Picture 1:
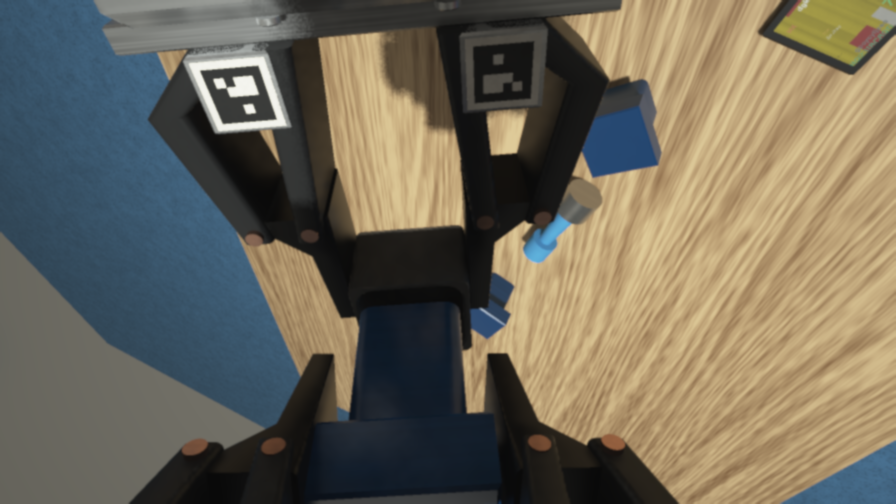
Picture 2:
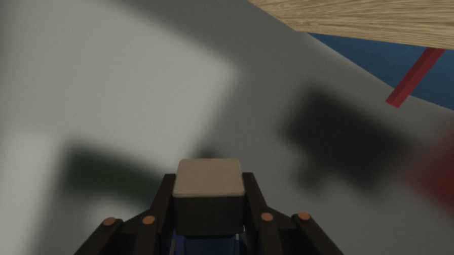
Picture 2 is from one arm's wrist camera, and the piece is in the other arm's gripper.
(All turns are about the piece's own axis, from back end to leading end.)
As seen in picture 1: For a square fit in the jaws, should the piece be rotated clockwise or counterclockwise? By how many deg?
7 degrees clockwise
